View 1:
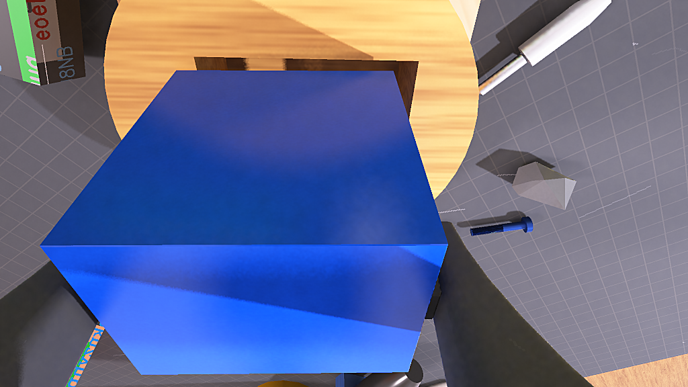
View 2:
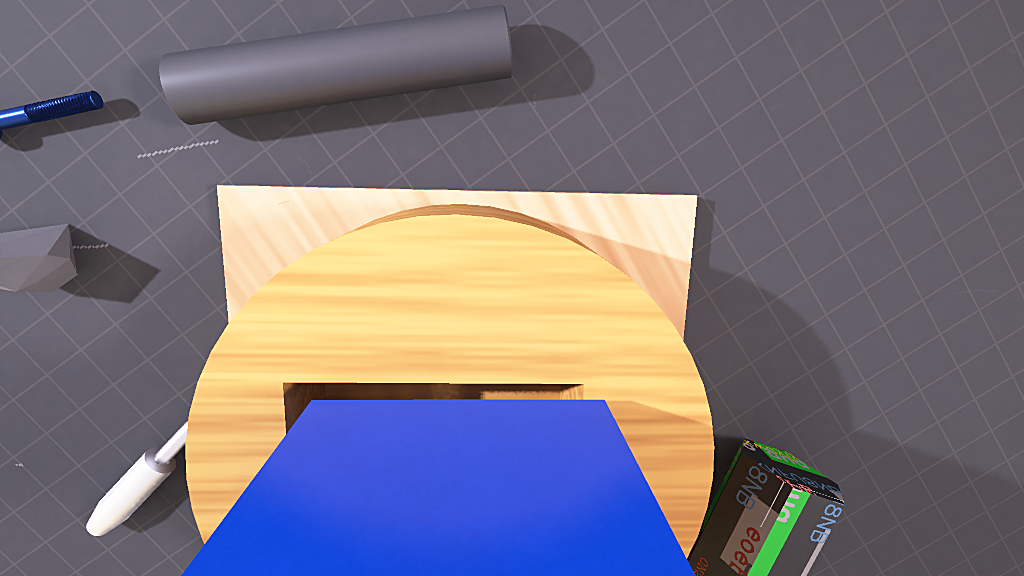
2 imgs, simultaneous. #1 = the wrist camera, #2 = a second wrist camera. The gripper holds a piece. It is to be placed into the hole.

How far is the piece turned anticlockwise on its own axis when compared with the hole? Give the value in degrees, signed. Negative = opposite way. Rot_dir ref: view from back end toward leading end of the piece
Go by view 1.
0.6
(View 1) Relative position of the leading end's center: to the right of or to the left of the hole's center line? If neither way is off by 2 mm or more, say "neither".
left
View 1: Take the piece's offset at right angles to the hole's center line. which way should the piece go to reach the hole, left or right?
right
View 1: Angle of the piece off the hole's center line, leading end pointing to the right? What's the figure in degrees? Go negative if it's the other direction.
-0.6
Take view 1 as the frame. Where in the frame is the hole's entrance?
x=309, y=131
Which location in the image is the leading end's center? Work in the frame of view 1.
x=291, y=137
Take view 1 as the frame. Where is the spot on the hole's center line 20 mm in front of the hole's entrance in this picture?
x=304, y=172
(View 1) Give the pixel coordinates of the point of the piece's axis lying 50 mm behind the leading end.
x=269, y=284
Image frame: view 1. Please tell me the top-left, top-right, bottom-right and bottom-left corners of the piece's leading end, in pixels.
x=176, y=69, x=393, y=70, x=380, y=189, x=210, y=190
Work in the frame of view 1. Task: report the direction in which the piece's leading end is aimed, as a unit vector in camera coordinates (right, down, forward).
[-0.01, -0.66, 0.75]
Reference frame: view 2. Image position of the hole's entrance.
x=435, y=483
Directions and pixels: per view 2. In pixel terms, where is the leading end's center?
x=459, y=494
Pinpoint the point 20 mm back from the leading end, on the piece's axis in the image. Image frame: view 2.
x=454, y=567
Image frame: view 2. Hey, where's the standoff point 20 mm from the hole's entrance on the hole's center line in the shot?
x=426, y=551
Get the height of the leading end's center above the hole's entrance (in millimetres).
3.7 mm
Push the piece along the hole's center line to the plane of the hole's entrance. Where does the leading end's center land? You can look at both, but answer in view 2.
x=460, y=483
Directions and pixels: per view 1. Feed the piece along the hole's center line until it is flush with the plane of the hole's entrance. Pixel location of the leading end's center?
x=292, y=130
